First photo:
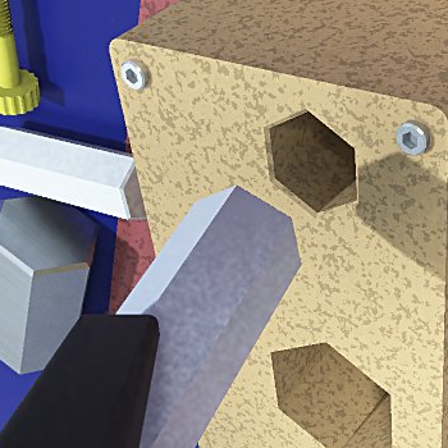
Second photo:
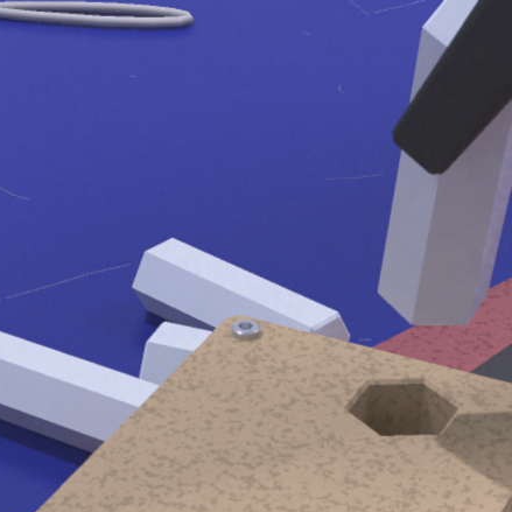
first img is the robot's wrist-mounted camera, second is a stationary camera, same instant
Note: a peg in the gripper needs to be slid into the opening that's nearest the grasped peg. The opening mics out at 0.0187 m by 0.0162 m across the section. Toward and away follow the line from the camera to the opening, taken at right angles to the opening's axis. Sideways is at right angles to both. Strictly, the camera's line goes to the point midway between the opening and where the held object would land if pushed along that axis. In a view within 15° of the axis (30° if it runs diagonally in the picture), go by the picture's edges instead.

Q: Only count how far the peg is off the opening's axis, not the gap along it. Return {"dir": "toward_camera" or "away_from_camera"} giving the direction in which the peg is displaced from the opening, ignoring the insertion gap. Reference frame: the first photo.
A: {"dir": "toward_camera"}
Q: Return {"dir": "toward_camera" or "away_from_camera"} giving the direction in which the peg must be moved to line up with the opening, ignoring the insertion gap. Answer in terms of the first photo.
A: {"dir": "away_from_camera"}
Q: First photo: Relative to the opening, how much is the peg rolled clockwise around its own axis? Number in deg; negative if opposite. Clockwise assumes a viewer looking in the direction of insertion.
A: 0
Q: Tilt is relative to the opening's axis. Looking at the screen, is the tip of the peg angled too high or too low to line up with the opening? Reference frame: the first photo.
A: Too high
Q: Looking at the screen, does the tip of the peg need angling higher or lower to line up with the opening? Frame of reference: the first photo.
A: Lower
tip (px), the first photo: (250, 230)
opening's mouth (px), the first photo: (311, 166)
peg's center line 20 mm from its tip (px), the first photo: (188, 326)
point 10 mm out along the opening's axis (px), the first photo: (277, 195)
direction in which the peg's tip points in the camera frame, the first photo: [0.37, -0.74, 0.55]
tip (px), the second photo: (431, 296)
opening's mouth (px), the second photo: (403, 406)
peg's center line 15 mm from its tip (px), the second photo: (446, 223)
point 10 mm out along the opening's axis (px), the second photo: (407, 355)
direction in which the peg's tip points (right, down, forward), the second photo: [-0.02, 0.72, 0.70]
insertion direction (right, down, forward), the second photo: [0.03, 0.84, 0.55]
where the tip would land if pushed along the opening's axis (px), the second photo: (422, 407)
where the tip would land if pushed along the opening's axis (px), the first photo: (325, 162)
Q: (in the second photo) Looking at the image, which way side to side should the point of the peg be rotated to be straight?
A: Right
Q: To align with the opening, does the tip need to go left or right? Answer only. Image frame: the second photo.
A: left
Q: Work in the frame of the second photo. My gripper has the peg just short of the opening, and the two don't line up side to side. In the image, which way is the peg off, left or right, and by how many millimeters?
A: Right, 3.2 mm
